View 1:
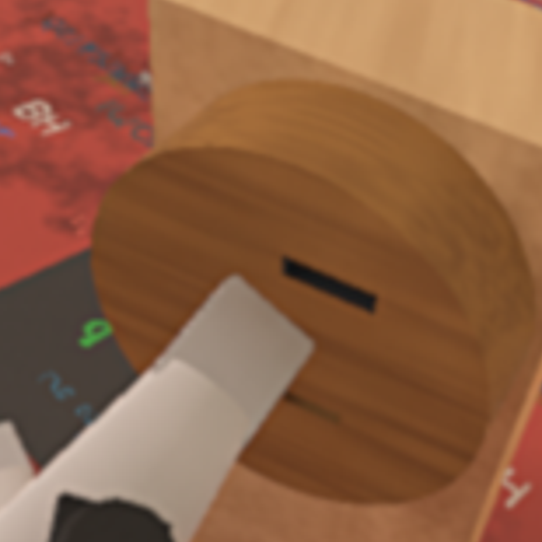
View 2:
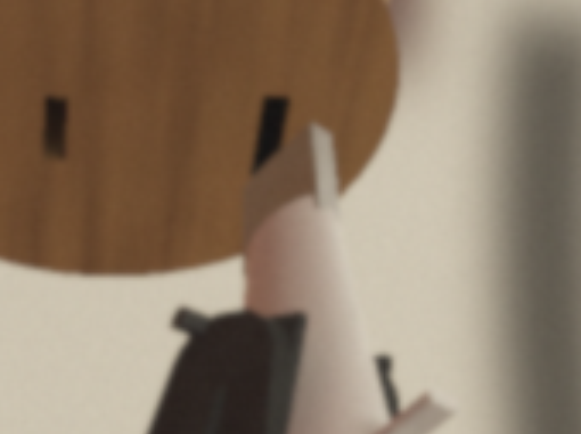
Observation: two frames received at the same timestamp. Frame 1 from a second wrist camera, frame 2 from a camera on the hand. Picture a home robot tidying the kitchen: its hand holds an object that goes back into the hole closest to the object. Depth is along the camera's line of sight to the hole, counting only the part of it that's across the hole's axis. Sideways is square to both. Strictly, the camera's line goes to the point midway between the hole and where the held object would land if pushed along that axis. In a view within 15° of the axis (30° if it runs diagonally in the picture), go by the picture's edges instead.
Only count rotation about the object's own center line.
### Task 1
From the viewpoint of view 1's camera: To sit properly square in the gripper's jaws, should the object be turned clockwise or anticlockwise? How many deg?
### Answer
10° clockwise
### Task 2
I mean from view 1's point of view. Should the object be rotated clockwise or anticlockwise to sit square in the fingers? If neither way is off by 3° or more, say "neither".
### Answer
clockwise
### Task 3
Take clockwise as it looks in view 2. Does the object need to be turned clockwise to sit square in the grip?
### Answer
yes
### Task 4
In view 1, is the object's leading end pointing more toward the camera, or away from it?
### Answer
away
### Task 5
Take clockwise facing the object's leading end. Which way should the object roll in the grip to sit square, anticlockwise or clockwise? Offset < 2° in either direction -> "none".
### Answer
anticlockwise
